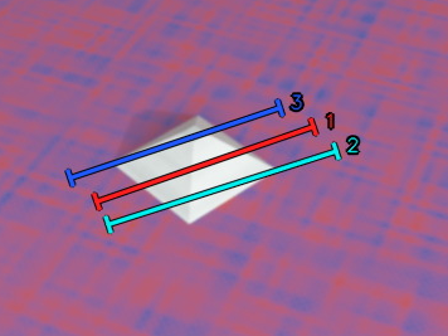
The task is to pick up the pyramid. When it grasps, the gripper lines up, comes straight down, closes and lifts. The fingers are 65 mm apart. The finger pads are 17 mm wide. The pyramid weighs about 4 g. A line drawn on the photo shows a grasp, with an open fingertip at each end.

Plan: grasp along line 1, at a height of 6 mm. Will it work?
No
